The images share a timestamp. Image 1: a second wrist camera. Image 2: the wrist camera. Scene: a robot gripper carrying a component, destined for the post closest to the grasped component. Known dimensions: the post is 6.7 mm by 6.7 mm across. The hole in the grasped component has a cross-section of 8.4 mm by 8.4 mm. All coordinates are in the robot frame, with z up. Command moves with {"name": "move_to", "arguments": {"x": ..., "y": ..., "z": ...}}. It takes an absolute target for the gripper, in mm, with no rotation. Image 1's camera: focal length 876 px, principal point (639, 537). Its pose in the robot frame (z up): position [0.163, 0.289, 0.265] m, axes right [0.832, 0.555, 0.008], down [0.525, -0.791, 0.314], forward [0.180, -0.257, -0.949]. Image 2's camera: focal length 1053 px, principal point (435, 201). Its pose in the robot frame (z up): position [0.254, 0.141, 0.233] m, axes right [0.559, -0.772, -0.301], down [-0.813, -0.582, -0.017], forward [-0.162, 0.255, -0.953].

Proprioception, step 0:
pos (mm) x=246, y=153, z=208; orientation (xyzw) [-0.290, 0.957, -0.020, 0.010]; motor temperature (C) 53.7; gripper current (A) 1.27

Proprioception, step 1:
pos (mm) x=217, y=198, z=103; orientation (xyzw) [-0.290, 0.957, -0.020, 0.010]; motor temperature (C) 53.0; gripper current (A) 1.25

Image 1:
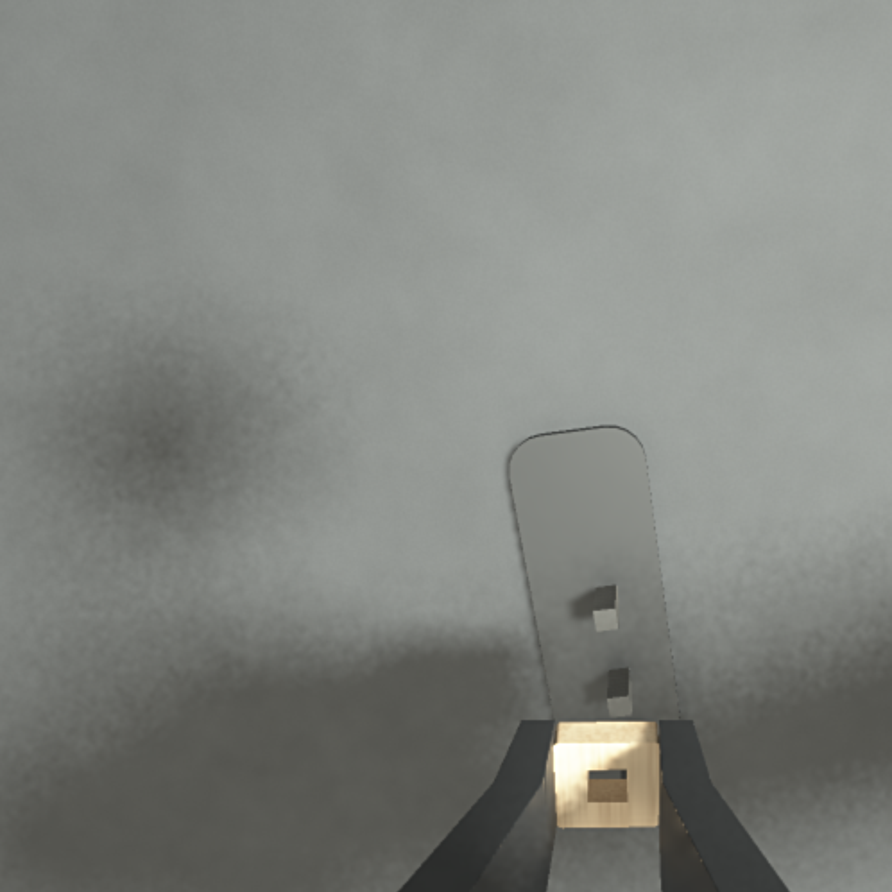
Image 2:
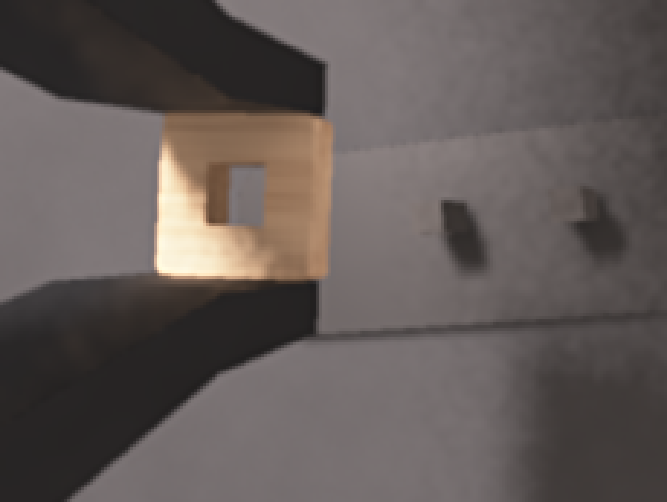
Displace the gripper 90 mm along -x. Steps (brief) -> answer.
Now at x=217, y=198, z=103
Move by x=-90, y=0, z=0
x: 217 - 90 = 127
y: 198 + 0 = 198
z: 103 + 0 = 103
Answer: {"name": "move_to", "arguments": {"x": 127, "y": 198, "z": 103}}

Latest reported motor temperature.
53.0 C

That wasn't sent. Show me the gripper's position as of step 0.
x=246, y=153, z=208

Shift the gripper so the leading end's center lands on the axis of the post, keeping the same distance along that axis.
{"name": "move_to", "arguments": {"x": 215, "y": 197, "z": 103}}
